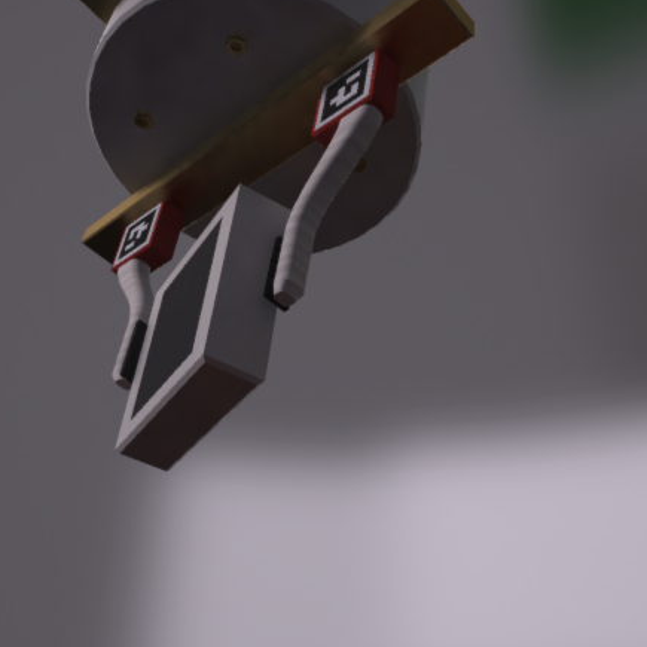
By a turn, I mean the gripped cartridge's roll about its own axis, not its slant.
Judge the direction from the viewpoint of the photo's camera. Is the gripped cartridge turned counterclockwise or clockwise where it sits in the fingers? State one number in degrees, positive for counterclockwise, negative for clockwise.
15

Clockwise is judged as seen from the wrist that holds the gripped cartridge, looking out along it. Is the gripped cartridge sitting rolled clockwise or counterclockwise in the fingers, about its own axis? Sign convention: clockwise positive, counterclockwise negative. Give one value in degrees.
15
